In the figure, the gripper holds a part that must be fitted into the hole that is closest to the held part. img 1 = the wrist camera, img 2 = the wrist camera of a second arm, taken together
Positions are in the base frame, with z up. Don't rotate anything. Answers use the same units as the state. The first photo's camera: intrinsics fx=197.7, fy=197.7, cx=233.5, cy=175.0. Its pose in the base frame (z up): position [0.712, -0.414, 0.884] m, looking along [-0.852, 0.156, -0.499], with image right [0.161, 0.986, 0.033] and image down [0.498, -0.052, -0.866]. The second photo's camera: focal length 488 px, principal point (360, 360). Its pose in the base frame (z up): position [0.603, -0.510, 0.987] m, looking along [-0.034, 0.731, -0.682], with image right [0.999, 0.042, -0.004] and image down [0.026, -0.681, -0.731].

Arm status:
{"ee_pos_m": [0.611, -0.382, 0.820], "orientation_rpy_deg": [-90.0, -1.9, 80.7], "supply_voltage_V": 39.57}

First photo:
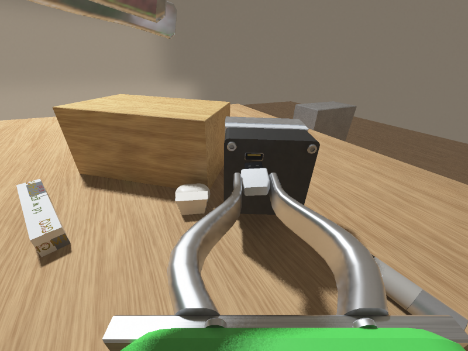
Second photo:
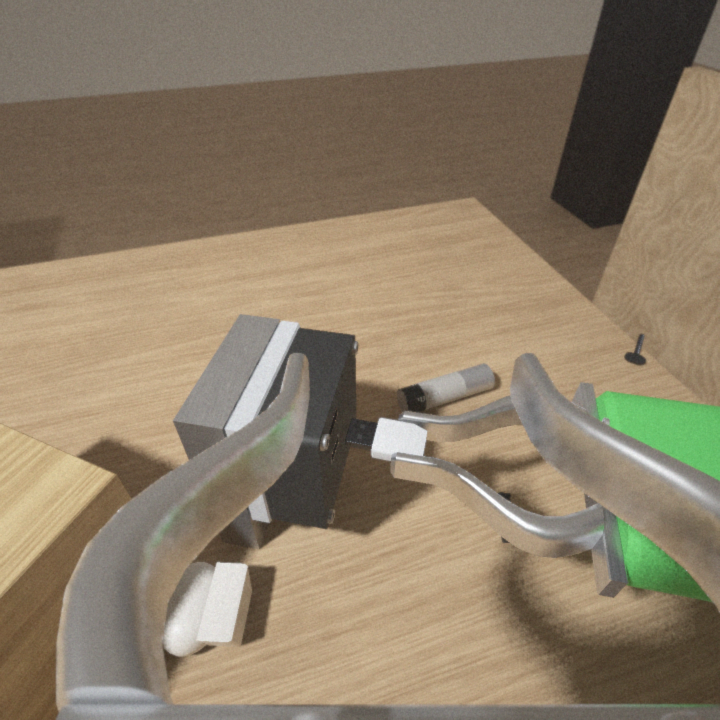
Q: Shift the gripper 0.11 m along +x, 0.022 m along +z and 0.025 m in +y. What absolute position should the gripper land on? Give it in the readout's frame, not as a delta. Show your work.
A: Now at [0.611, -0.382, 0.820]
Move by [0.110, 0.025, 0.022]
x: 0.611 + 0.110 = 0.721
y: -0.382 + 0.025 = -0.357
z: 0.820 + 0.022 = 0.842
=> [0.721, -0.357, 0.842]
